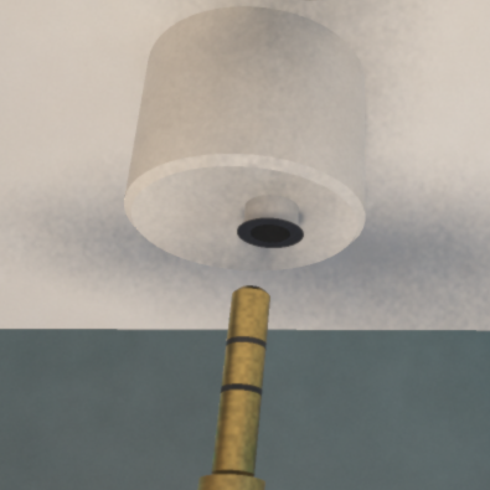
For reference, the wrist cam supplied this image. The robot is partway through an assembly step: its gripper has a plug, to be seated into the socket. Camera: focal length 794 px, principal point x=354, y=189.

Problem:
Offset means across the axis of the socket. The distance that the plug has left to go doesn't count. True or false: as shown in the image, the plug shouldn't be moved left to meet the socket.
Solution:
True
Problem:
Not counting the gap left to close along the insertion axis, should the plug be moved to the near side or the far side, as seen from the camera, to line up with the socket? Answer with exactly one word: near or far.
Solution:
far
